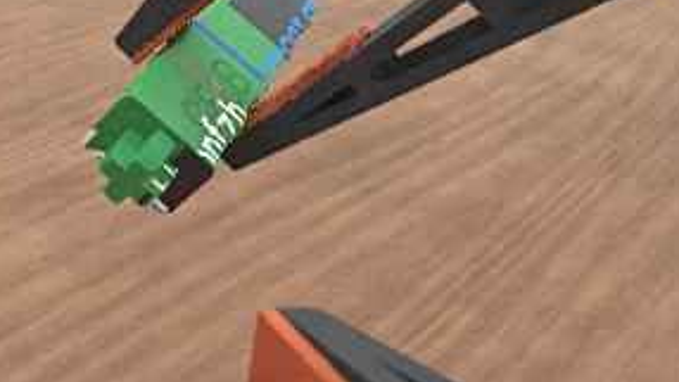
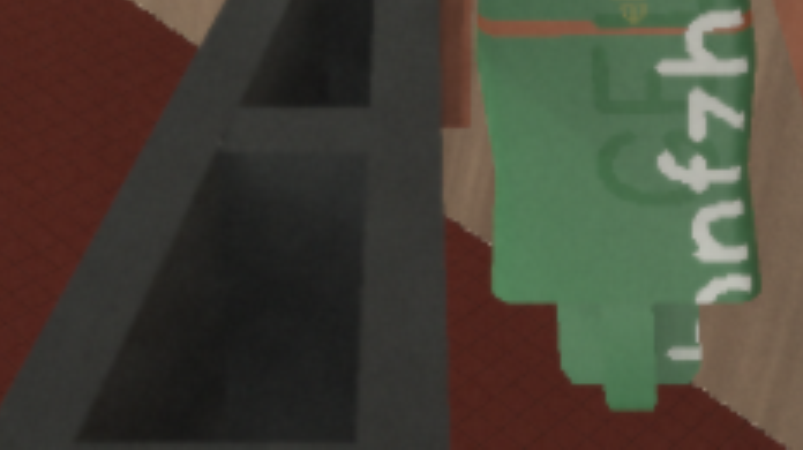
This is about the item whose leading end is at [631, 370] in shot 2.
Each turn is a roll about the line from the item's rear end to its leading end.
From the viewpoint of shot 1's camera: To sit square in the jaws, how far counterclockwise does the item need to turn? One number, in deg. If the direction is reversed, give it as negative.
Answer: -5
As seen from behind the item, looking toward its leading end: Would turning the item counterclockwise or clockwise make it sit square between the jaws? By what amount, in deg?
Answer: counterclockwise, 5°
